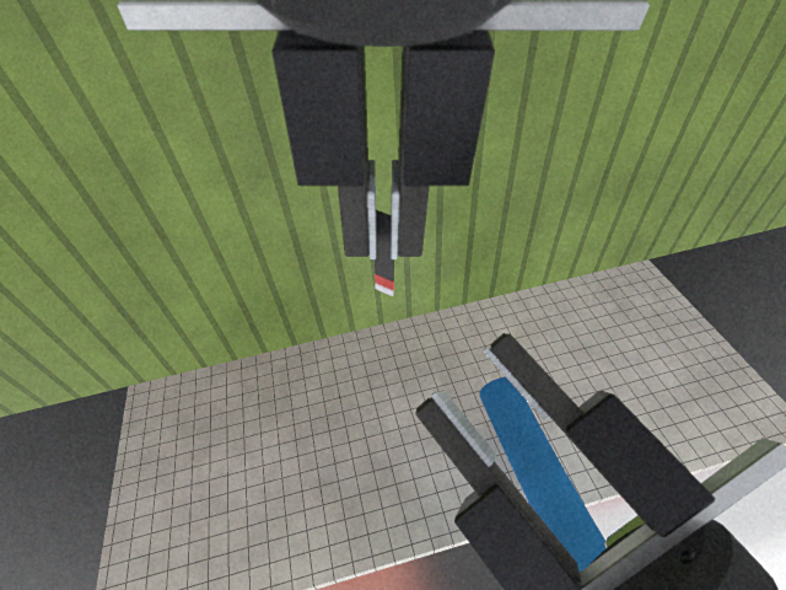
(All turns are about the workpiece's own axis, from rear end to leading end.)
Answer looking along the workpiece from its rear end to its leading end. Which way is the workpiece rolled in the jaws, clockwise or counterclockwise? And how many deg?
29.4° clockwise

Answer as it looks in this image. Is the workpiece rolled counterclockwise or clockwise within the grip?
Clockwise

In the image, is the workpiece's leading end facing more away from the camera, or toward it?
Away

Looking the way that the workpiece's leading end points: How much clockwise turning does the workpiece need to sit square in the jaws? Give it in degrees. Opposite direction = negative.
-29.4
